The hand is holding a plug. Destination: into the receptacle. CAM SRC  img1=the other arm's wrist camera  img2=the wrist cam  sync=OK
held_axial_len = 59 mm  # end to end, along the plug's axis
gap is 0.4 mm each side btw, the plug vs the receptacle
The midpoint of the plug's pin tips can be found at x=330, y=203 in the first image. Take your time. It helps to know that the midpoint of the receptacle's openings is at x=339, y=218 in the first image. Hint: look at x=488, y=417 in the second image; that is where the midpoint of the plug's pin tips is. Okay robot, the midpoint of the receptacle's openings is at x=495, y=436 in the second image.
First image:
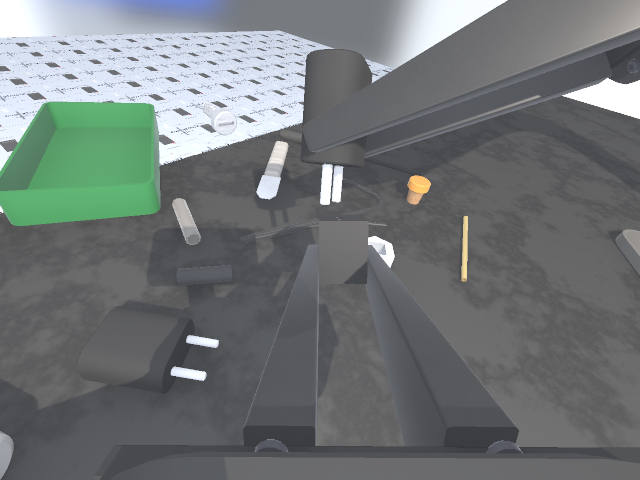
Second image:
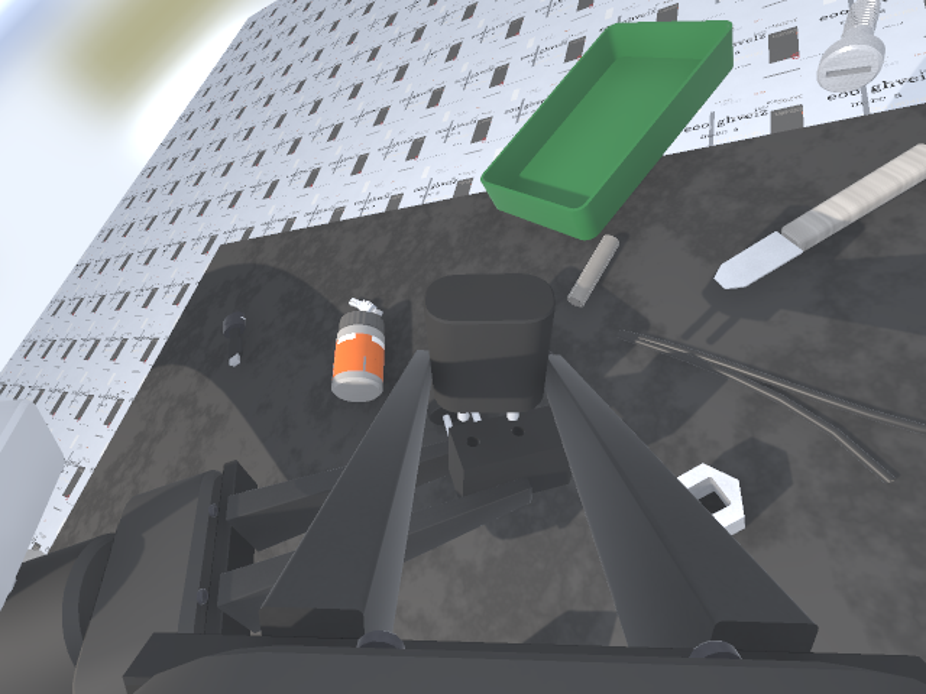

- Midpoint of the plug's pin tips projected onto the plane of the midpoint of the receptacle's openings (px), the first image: x=330, y=218
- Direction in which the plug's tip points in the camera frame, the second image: [0.03, 0.72, 0.70]
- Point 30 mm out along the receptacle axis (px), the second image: x=500, y=380
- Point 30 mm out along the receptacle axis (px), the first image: x=339, y=154
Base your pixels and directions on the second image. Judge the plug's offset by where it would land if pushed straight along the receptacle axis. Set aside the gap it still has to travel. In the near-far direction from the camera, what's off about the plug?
It's too far from the camera.
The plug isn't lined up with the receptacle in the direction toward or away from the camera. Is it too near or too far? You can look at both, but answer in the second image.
Too far
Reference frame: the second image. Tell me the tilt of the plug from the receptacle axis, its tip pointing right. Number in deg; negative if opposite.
2
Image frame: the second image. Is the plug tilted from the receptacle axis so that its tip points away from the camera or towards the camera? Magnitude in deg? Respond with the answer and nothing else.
5° away
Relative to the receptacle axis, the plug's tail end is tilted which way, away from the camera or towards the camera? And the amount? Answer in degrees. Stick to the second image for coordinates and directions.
5° towards
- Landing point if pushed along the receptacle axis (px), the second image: x=487, y=429
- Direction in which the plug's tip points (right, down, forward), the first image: [-0.07, 0.98, 0.21]
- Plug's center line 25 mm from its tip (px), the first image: x=335, y=148
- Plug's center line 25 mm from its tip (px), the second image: x=488, y=373
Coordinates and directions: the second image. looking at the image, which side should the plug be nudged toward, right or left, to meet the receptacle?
right
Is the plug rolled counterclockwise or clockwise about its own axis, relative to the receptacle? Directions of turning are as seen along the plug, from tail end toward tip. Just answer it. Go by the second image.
Clockwise
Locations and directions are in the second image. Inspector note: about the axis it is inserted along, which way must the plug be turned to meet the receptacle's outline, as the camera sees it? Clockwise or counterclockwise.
counterclockwise
